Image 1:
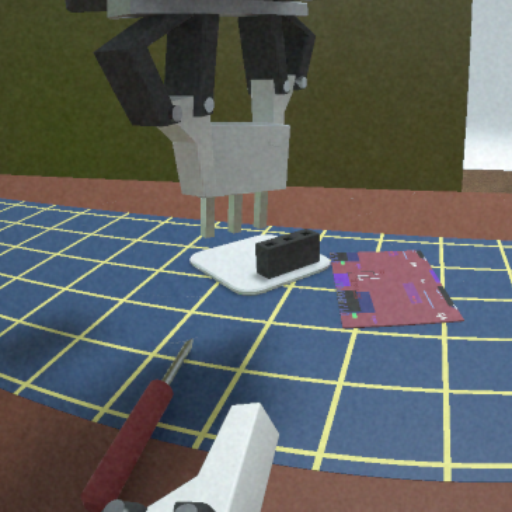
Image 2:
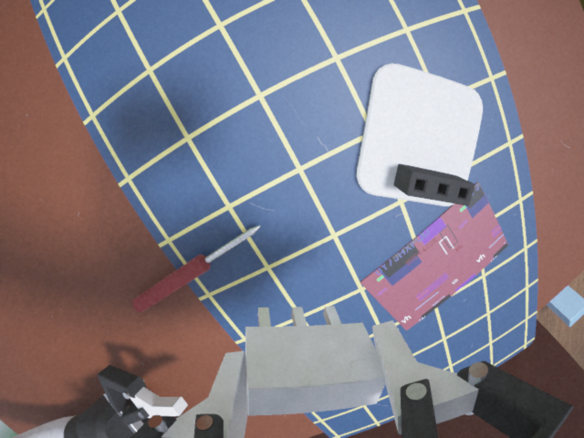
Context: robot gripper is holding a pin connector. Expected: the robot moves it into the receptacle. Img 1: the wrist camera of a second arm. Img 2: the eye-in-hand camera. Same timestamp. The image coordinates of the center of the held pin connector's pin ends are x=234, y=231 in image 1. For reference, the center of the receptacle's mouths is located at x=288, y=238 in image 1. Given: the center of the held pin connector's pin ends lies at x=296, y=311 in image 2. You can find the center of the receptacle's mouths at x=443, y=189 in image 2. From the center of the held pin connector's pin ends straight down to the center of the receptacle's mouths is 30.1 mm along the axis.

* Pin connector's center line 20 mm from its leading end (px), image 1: x=236, y=177
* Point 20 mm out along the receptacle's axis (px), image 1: x=287, y=201
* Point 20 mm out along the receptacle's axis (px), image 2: x=467, y=203
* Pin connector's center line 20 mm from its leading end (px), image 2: x=306, y=350
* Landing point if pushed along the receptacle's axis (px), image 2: x=292, y=268
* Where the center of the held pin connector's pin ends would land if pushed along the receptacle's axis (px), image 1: x=239, y=305
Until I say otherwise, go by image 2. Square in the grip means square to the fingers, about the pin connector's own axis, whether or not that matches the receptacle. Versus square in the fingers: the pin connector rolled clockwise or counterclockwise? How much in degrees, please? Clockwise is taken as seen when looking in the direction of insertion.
21° clockwise
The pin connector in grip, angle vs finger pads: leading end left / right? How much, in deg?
9° left
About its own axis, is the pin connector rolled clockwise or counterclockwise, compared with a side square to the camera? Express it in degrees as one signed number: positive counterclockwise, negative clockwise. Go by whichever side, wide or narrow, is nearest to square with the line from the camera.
-16
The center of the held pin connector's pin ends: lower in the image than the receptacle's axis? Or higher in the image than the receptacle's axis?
Lower
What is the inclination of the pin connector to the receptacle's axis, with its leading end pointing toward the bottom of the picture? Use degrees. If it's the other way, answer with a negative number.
0
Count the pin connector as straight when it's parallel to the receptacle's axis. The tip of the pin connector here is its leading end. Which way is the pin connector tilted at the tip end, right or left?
Left
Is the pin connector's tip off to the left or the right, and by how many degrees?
The left, 5°
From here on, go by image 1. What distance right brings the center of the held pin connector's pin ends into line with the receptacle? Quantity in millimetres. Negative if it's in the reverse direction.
23.0
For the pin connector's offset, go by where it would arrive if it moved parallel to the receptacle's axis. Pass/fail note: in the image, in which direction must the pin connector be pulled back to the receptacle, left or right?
Right
